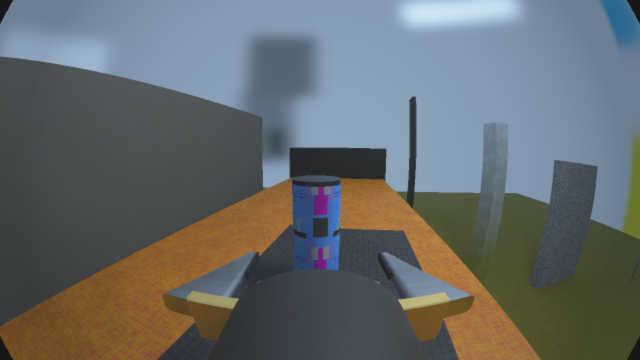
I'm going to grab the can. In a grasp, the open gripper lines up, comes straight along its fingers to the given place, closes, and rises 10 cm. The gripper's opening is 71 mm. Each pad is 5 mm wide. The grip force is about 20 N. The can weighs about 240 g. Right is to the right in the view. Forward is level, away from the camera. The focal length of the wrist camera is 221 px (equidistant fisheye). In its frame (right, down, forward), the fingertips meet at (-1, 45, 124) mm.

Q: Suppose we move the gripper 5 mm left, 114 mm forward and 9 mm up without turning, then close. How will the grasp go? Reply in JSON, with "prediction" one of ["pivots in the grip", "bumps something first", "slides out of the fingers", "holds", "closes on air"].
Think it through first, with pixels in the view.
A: Open fingertips: (281, 198) and (347, 199)
Their height above the table: 112 mm
Way in: clear.
The fingers overlap it by 20 mm from their tips.
Width at the pads: 49 mm
Once gripped, the pads press on it about 20° from head-on.
Weight: about 240 g
Center of mass: (316, 236)
The pads can hold that.
Answer: {"prediction": "holds"}

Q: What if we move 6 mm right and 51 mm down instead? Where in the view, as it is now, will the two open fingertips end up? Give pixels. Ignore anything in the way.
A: (275, 317) and (377, 316)

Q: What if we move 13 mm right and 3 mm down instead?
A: (281, 260) and (397, 258)
